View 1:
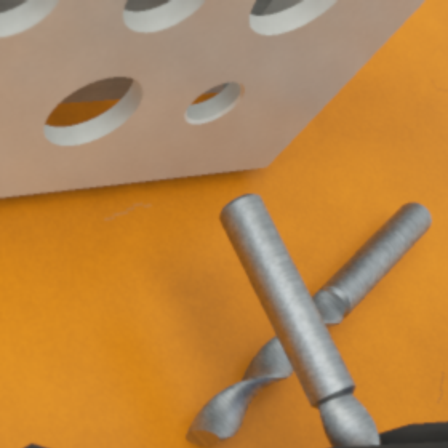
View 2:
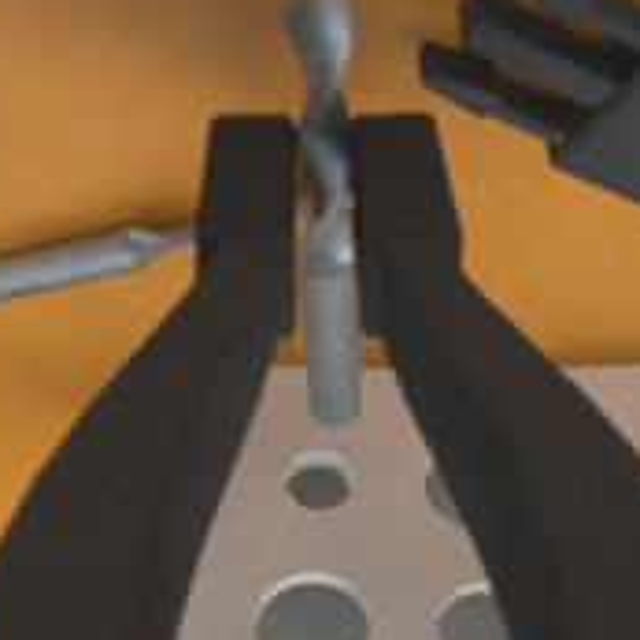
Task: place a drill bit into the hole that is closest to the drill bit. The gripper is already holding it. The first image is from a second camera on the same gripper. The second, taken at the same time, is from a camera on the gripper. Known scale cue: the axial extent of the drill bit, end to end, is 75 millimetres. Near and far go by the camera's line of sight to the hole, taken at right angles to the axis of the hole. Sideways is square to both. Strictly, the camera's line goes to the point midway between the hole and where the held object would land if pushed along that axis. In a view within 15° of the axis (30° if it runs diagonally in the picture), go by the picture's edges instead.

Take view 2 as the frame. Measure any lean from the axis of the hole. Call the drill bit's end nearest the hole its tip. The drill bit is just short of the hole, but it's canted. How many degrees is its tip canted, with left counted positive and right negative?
-2°

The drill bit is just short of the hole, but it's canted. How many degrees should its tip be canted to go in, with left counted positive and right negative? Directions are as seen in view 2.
+2°

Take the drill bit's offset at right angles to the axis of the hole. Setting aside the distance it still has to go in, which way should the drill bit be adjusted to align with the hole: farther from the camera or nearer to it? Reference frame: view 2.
Nearer

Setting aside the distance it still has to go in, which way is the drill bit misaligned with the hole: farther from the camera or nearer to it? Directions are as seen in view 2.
Farther

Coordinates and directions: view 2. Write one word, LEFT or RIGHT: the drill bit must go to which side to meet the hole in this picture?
LEFT

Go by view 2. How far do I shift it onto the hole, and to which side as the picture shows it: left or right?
2.1 mm to the left

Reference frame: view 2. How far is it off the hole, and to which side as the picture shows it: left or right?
2.1 mm to the right
